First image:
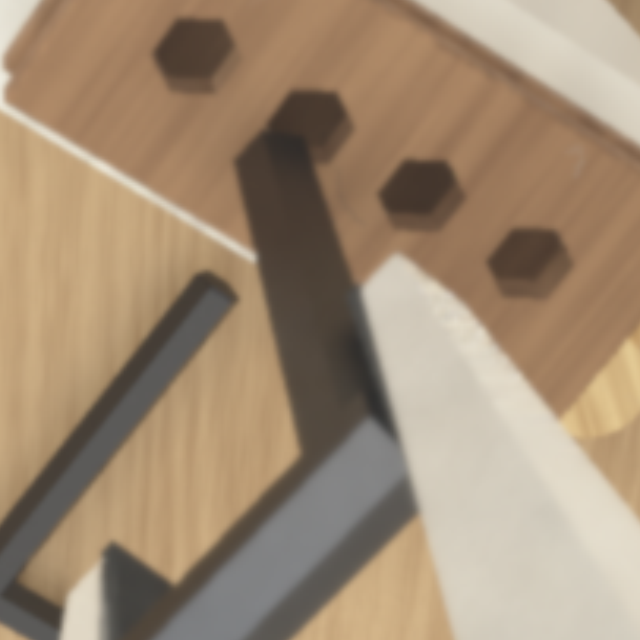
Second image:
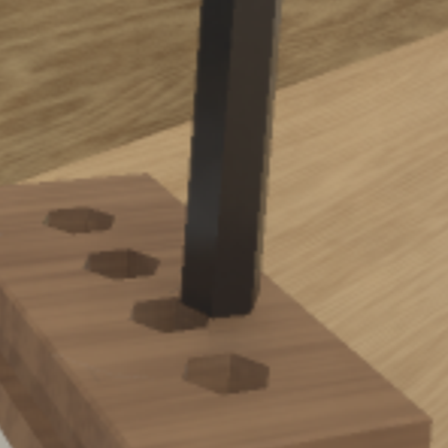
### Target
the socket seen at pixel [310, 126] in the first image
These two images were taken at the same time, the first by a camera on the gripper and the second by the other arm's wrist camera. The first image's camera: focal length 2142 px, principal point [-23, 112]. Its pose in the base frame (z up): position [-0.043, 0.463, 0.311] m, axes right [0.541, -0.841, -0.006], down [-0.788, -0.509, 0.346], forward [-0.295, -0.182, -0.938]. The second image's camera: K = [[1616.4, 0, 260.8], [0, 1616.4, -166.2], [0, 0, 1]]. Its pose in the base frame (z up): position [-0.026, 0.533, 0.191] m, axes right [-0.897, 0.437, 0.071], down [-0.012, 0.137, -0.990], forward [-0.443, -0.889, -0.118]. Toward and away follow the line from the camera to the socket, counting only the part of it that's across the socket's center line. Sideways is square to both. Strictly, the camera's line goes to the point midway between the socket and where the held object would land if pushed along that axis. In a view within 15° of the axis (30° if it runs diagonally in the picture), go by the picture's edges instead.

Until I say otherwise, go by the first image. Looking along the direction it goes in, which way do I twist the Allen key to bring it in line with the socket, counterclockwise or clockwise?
Twist it 6° counterclockwise.
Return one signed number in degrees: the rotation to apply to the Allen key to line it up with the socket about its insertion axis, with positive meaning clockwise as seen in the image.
-6
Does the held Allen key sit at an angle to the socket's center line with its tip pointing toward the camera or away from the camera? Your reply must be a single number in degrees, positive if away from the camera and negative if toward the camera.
3
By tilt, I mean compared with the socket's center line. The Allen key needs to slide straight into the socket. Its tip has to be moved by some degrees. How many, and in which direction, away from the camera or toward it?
3 degrees, toward the camera.
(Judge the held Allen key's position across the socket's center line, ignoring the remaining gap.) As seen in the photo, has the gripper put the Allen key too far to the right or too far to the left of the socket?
It has put it too far to the left.
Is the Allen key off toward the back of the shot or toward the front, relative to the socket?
Toward the back
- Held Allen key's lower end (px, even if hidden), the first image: [274, 165]
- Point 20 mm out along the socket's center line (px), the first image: [344, 211]
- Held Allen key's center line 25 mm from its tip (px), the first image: [303, 265]
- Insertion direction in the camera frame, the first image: [0.01, -0.35, 0.94]
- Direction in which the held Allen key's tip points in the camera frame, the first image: [0.04, -0.30, 0.95]
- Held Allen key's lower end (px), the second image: [219, 302]
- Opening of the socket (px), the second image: [170, 314]
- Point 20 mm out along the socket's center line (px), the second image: [184, 106]
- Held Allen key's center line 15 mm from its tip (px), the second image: [230, 151]
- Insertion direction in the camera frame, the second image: [-0.07, 0.99, 0.12]
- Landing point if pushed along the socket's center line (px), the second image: [218, 312]
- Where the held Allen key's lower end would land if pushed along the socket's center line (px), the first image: [273, 161]
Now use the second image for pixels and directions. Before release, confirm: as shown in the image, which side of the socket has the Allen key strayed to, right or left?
Right
